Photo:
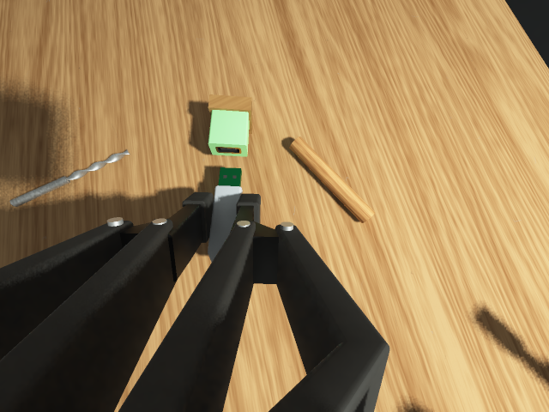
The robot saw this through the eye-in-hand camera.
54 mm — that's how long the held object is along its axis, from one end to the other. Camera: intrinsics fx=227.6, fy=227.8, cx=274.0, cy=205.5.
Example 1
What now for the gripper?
Tilt the held object's rear end 2.8° to the far side, pivoting on its tip. Roll it 2.7° clockwise, as seen from its rear end. Shift the held object 2 mm left and 2 mm to the near side. Then slide it straight in.
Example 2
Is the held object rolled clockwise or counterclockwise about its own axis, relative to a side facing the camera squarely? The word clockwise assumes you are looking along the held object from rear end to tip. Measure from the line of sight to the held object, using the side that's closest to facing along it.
counterclockwise
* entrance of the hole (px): [228, 150]
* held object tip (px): [231, 169]
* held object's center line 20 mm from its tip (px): [228, 202]
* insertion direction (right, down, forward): [0.02, -0.96, 0.26]
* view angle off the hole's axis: 61.9°
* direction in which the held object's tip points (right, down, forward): [0.03, -0.95, 0.31]
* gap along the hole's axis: 11 mm
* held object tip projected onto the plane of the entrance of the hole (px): [232, 152]
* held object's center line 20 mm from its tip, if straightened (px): [228, 202]
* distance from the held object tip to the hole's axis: 3 mm
